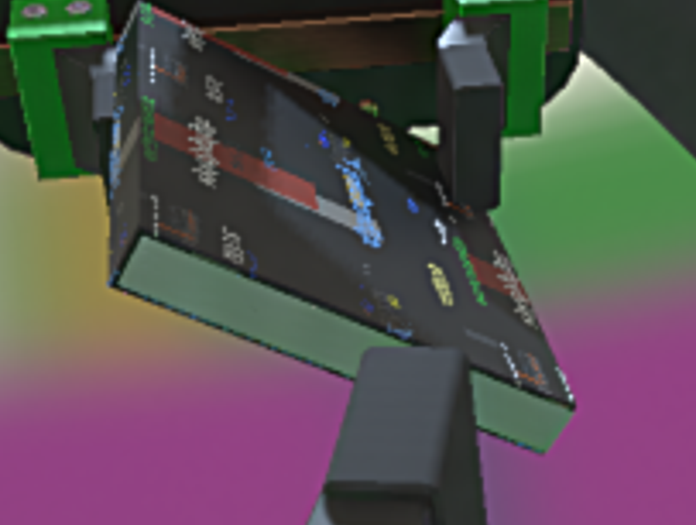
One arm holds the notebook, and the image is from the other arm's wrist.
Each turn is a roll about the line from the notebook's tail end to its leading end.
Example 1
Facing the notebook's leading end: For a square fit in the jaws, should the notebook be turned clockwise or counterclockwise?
counterclockwise
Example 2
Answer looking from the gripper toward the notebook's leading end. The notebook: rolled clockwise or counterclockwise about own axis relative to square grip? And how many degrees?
32° counterclockwise
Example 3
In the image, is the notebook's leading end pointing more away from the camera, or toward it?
toward
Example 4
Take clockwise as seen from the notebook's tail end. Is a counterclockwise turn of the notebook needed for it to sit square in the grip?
no
